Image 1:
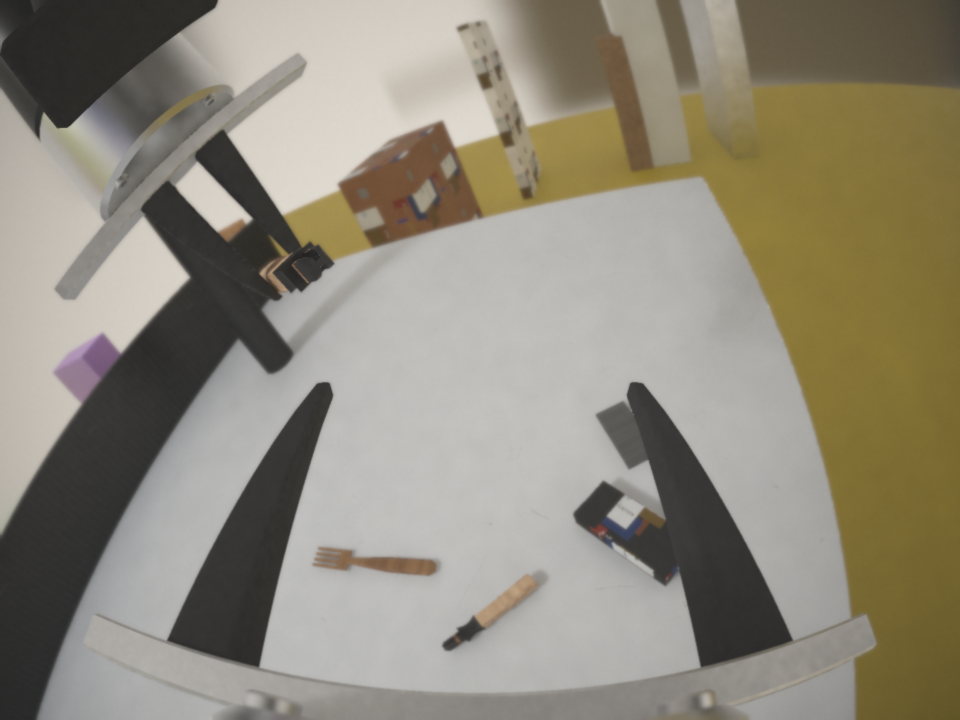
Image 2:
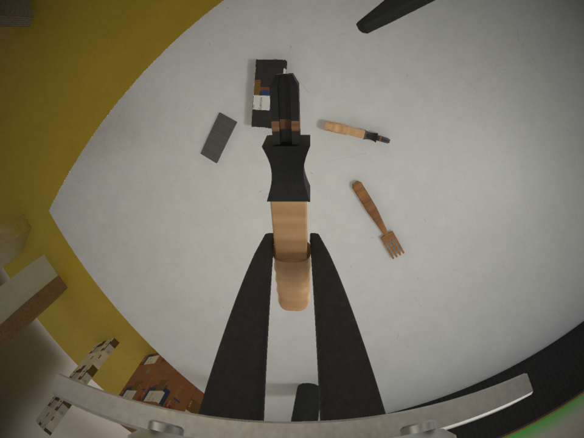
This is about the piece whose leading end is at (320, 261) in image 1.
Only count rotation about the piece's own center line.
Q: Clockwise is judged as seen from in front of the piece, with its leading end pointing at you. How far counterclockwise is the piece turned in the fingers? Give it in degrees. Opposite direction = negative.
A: -3
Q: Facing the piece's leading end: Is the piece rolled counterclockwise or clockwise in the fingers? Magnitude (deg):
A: 3 deg clockwise
